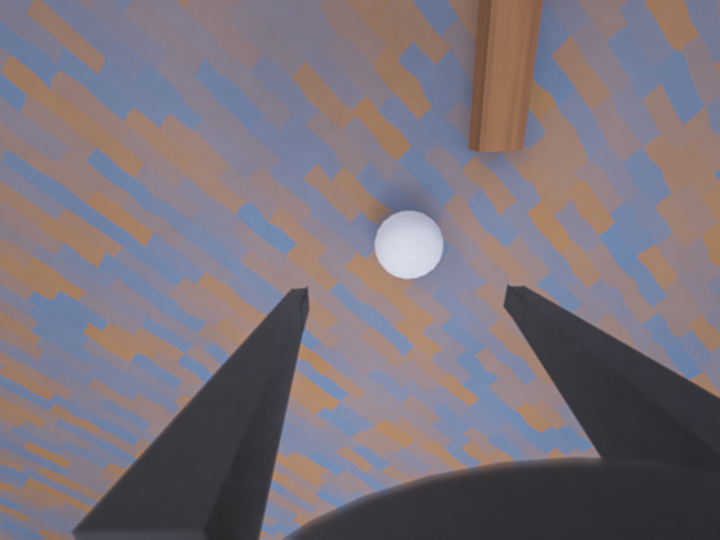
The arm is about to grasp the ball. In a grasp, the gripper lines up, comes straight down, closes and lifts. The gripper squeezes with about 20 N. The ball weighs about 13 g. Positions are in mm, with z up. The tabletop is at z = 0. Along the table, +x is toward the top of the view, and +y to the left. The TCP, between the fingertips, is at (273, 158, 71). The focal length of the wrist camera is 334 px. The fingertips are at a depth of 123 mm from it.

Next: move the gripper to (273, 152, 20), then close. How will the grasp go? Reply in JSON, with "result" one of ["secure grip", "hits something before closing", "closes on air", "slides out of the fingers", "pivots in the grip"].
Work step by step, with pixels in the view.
Open fingertips: (334, 249) and (476, 247)
Their height above the table: 20 mm
Way in: clear.
The fingers overlap it by 14 mm from their tips.
Width at the pads: 33 mm
Once gripped, the pads press on it about 10° from head-on.
Weight: about 13 g
Center of mass: (408, 245), 1 mm horizontally from the middle of where it's gripped
The pads can hold that.
Answer: {"result": "secure grip"}
